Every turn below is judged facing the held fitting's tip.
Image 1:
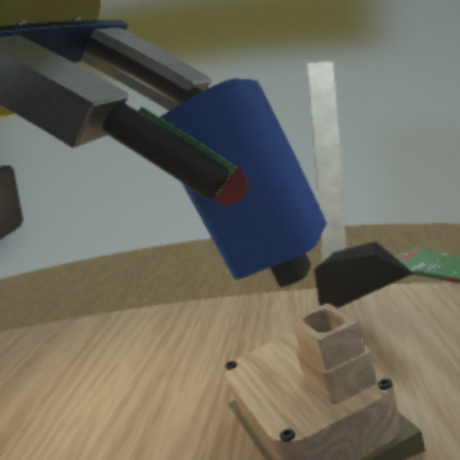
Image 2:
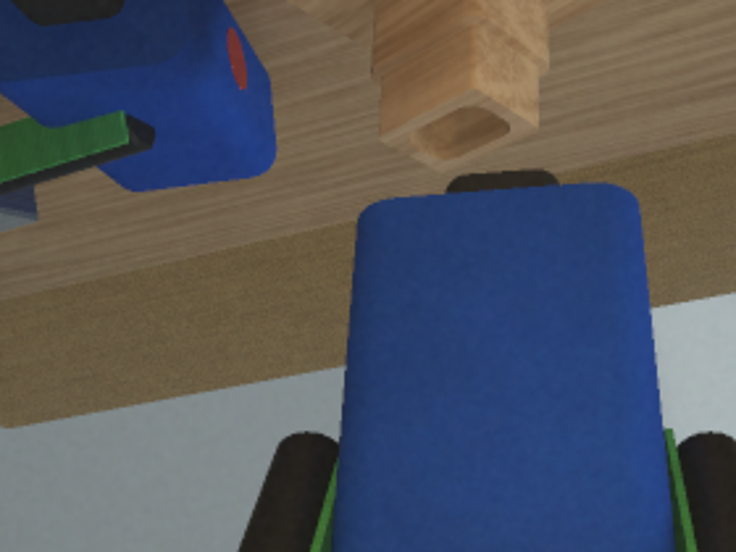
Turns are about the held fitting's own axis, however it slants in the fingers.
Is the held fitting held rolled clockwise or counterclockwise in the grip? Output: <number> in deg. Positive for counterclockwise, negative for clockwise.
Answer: -5
